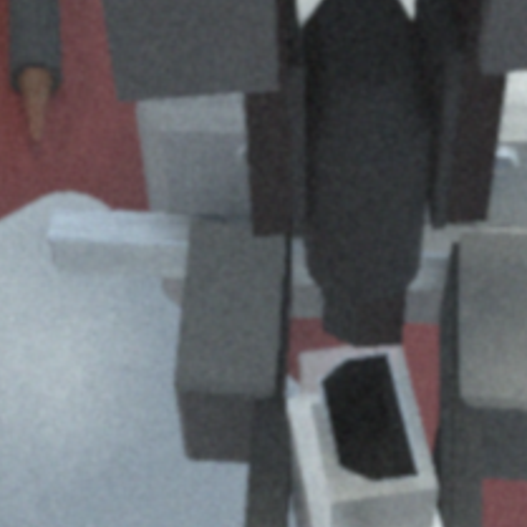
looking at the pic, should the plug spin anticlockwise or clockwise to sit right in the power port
anticlockwise

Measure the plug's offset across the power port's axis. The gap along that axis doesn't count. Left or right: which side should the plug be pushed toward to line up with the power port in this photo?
right

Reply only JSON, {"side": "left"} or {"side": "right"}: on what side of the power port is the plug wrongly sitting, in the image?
{"side": "left"}

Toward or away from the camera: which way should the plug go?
Toward the camera

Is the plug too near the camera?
No
